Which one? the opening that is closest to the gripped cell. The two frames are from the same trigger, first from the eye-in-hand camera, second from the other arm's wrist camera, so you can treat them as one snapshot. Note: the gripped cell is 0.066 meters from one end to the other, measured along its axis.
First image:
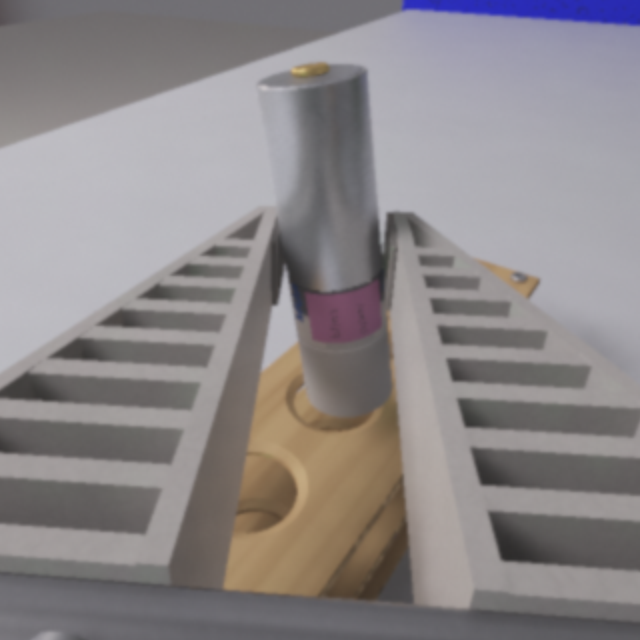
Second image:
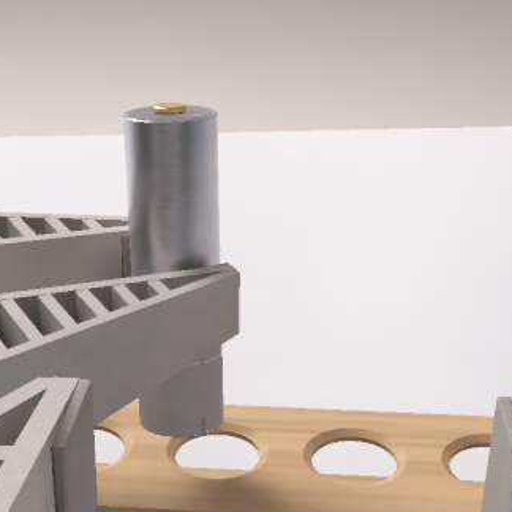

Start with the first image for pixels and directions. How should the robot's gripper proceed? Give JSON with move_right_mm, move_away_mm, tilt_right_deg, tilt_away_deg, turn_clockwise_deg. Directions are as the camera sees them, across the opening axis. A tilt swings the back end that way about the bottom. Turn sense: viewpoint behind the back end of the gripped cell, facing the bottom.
{"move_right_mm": -3.2, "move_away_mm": 10.1, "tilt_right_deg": 9, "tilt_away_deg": -3, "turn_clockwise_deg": 0}
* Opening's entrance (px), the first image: (334, 397)
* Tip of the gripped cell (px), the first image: (349, 388)
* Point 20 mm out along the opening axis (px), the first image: (338, 329)
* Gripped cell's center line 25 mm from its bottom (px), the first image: (337, 286)
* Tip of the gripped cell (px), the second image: (181, 421)
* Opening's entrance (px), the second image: (217, 449)
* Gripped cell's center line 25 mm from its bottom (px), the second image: (177, 311)
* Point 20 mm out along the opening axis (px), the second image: (217, 373)
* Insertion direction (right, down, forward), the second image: [0.00, 0.81, 0.59]
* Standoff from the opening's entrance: 12 mm
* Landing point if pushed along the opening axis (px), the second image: (182, 467)
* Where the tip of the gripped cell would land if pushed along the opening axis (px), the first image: (346, 430)

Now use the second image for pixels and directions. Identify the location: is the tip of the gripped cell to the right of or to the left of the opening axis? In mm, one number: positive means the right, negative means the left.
-8
